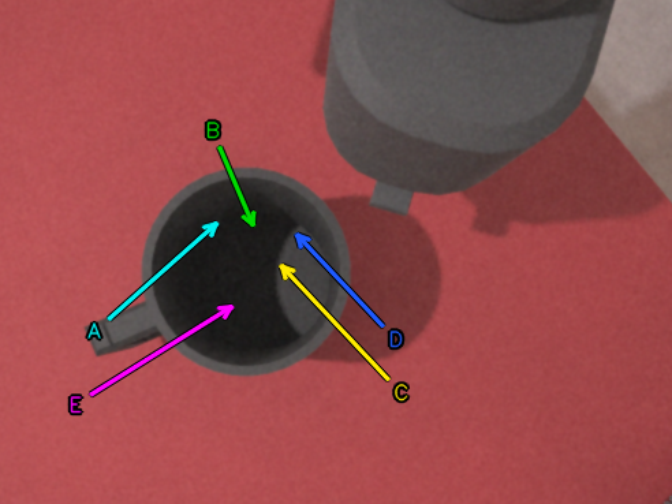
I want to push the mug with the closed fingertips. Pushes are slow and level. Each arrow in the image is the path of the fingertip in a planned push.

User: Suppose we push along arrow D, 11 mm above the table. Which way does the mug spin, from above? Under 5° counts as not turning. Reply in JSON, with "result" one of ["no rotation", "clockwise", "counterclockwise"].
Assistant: {"result": "counterclockwise"}
